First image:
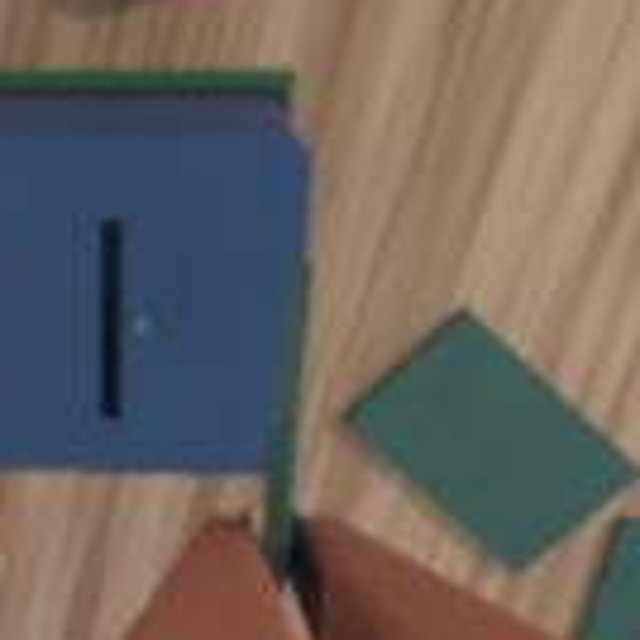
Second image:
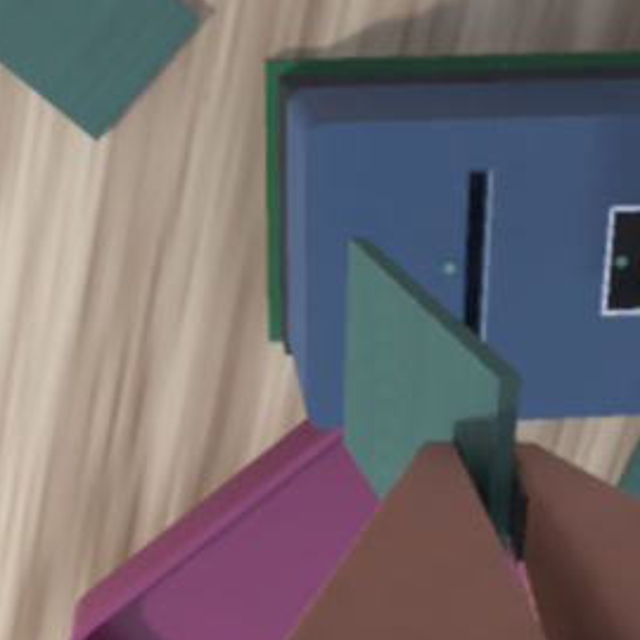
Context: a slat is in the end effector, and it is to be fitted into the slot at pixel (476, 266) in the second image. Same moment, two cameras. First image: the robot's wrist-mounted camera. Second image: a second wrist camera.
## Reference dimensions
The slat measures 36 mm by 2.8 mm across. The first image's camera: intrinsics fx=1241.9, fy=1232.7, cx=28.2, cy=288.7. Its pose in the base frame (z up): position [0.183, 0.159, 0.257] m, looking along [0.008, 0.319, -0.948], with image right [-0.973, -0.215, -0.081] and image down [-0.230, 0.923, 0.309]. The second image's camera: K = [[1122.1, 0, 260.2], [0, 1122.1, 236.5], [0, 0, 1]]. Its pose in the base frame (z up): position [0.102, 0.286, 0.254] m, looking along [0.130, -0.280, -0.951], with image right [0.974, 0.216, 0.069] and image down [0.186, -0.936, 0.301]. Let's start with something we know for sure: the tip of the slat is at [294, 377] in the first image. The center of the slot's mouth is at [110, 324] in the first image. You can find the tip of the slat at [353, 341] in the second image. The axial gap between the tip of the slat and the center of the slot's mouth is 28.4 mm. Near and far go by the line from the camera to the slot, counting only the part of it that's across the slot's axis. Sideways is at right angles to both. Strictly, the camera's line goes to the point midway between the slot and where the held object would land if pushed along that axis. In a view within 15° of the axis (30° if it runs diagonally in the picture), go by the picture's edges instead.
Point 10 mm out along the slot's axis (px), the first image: [109, 344]
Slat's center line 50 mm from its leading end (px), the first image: [274, 546]
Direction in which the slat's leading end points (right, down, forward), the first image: [0.24, -0.31, 0.92]
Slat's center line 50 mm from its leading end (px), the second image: [478, 492]
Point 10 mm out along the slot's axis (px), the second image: [490, 284]
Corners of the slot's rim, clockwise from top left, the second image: [471, 173], [489, 172], [481, 355], [463, 356]
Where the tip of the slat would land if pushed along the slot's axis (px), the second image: [331, 283]
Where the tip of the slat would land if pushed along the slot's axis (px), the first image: [273, 314]

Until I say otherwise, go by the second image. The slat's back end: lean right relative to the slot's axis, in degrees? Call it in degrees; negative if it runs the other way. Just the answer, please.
+8

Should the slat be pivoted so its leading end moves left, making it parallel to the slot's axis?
No

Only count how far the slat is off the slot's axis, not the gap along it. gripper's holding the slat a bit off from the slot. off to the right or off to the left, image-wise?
to the left

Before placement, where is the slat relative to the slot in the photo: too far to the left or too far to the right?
It's too far to the left.

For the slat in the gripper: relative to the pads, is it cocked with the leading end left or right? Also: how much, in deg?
Left, 14 degrees
